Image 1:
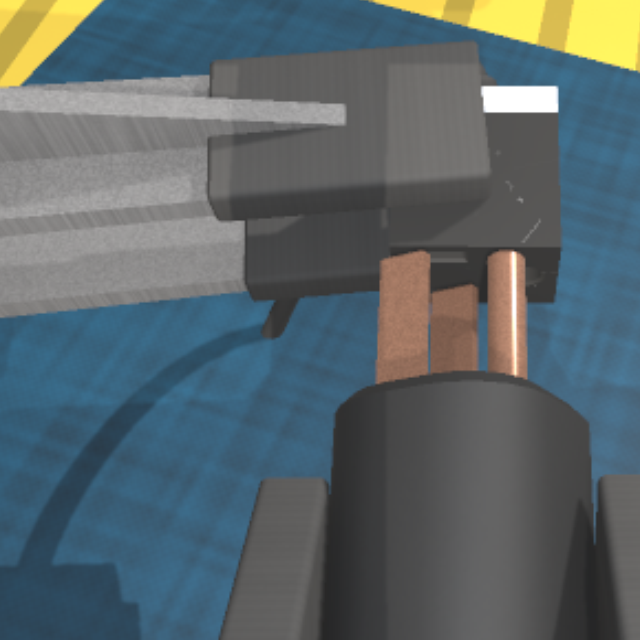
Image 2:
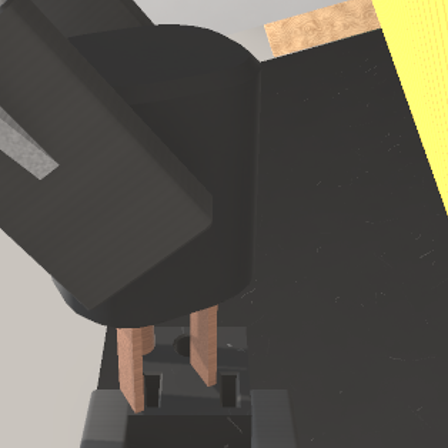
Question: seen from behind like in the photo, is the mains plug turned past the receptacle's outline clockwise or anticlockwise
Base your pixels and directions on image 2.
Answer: anticlockwise
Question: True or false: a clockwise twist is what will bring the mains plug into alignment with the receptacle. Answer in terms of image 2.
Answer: True
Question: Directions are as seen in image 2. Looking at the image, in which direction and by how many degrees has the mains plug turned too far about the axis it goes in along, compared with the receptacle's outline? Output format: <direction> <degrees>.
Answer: counterclockwise 27.9
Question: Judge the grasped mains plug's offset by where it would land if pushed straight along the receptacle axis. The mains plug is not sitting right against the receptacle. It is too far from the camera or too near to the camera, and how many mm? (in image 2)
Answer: Too near to the camera, by 1.0 mm.
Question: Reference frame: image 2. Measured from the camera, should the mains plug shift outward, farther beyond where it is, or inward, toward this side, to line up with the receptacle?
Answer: Outward
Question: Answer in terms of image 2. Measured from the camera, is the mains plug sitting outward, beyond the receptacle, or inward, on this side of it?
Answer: Inward
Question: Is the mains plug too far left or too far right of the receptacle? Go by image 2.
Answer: left
